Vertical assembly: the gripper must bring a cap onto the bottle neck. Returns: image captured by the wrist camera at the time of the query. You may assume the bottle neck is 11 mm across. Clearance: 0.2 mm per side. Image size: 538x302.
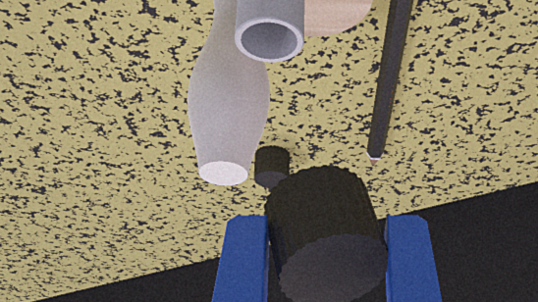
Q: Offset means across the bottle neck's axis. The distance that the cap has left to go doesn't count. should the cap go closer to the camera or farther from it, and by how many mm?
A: closer to the camera, 8.1 mm
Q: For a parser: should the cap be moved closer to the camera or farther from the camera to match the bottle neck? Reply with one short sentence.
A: It should be moved closer to the camera.
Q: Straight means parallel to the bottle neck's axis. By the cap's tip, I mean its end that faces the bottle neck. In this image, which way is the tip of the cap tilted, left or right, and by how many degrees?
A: Left, 11.4 degrees
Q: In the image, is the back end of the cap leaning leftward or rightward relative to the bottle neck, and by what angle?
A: Rightward, 11.4°
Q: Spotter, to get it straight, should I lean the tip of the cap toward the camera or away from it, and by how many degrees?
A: Toward the camera, 16.0°
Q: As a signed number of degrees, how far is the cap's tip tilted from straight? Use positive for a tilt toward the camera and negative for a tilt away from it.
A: -16.0°
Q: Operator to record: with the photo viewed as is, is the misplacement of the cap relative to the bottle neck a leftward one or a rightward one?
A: Rightward
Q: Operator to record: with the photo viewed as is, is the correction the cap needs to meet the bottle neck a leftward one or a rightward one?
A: Leftward
